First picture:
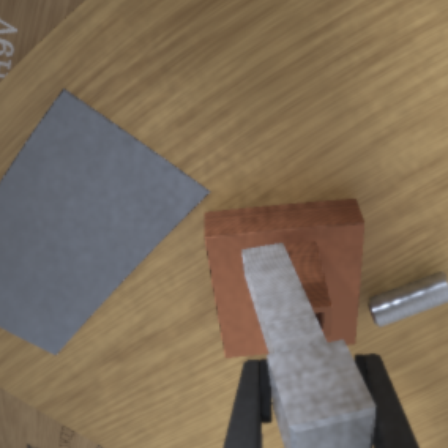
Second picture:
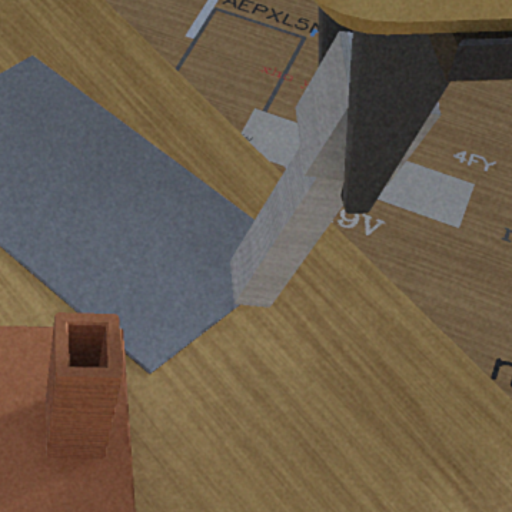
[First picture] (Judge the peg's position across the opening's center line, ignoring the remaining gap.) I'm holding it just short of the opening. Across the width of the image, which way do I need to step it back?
To the right.

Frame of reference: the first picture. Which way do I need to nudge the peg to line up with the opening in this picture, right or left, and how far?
Right, 10 mm

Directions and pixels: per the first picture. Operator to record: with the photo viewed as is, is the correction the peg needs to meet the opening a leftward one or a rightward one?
Rightward

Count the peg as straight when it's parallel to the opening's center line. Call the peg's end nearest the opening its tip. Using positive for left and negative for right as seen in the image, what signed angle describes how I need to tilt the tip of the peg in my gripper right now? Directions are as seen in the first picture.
-7.7°

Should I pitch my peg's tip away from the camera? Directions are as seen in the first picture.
No.

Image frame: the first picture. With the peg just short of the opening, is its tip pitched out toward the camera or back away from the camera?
Back away from the camera

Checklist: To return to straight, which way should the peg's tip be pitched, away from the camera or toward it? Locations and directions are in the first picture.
The tip should be pitched 6.7° toward the camera.

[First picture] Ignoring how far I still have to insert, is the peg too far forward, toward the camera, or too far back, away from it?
It's too far forward.

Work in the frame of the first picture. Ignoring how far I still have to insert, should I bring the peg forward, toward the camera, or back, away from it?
I should bring it back.
